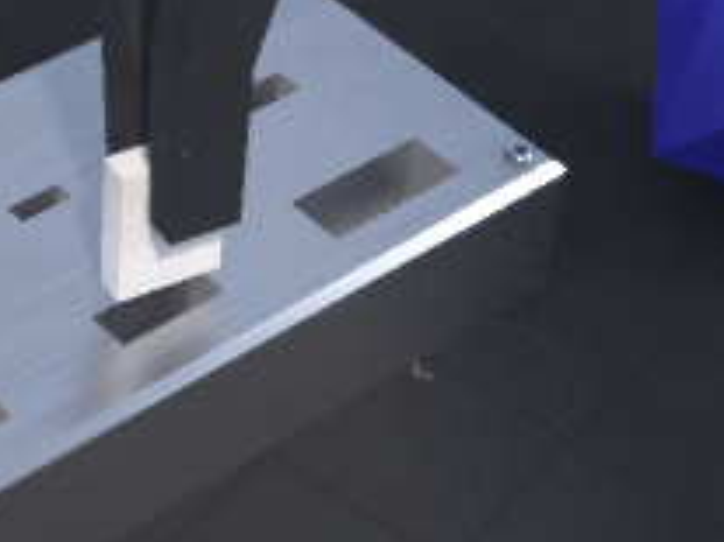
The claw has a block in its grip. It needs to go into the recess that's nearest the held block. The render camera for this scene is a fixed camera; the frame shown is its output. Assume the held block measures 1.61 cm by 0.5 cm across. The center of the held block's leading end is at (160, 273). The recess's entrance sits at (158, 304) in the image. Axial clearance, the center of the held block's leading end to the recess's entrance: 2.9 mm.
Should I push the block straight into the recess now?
No. Twist the block 12° counterclockwise, as seen from its tail end. Shift the block 3.1 mm to the near side. Then guide it straight in.
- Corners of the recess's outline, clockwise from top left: (91, 317), (191, 263), (224, 291), (124, 346)
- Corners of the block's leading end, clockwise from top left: (100, 280), (202, 245), (219, 267), (117, 303)
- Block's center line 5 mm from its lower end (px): (161, 247)
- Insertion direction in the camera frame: [-0.12, 0.77, 0.63]
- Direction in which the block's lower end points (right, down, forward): [-0.10, 0.76, 0.64]
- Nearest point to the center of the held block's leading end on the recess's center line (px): (159, 289)
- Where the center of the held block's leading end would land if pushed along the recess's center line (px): (159, 289)
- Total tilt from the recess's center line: 2°
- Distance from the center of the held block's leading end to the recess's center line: 3.1 mm
